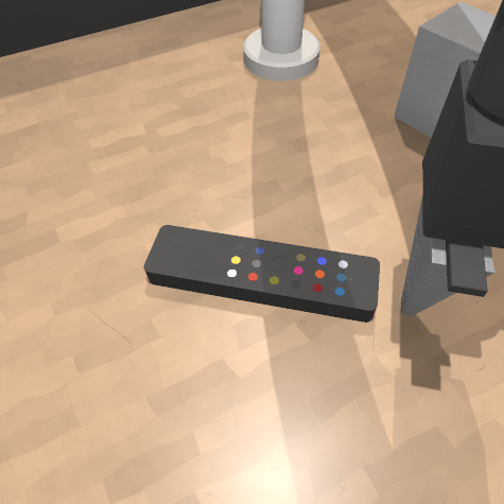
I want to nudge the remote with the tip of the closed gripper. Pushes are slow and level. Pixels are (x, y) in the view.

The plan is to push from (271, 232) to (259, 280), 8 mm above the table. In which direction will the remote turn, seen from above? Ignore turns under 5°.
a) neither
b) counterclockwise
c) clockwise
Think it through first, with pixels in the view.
In the view, it goes mostly down.
The center of mass is at (261, 271).
The push's line passes through the center of mass.
Pushing down, through the center of mass, slides it with almost no turn.
Answer: a
